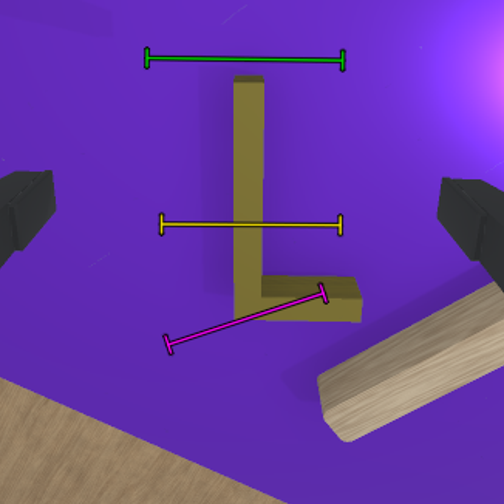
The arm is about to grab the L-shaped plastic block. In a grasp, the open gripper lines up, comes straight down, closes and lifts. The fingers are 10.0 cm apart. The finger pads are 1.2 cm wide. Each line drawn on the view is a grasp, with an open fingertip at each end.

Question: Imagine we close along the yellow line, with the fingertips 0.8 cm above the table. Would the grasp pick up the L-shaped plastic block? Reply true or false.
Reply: true
